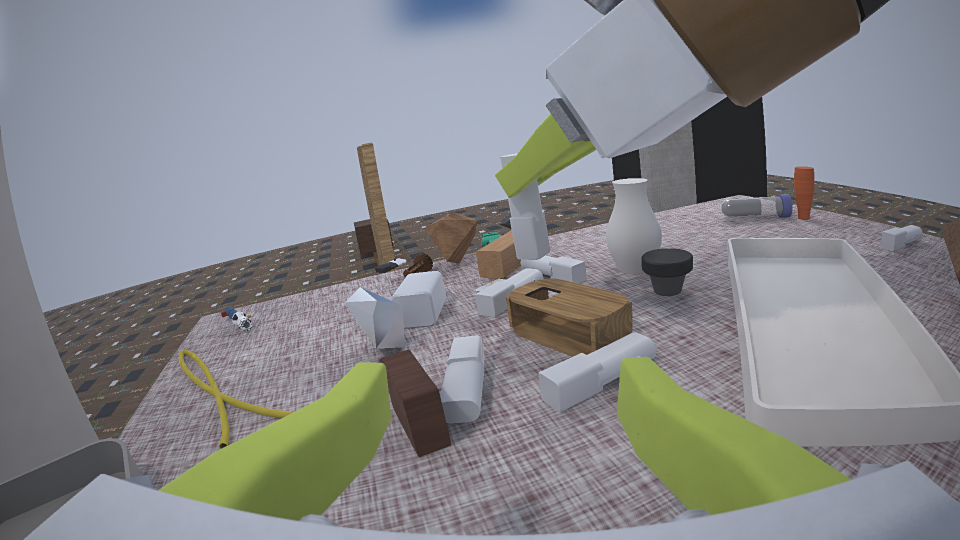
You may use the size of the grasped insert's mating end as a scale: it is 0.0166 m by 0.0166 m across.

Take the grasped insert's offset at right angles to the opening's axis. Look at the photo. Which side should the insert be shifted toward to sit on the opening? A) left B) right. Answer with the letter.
B
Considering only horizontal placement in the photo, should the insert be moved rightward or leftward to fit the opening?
It should be moved rightward.
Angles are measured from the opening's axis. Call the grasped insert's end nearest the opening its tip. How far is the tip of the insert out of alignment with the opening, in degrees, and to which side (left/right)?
2.8 degrees, right
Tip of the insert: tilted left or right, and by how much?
Right by 2.8°
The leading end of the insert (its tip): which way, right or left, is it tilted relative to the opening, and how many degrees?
Right, 2.8°
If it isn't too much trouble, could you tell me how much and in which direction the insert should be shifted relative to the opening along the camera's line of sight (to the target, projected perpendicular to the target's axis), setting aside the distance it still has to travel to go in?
5 mm toward the camera
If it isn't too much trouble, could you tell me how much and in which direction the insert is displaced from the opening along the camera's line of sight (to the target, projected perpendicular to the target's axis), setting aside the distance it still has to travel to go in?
5 mm away from the camera
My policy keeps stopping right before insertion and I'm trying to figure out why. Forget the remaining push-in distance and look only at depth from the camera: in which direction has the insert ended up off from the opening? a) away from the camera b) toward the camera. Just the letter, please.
a
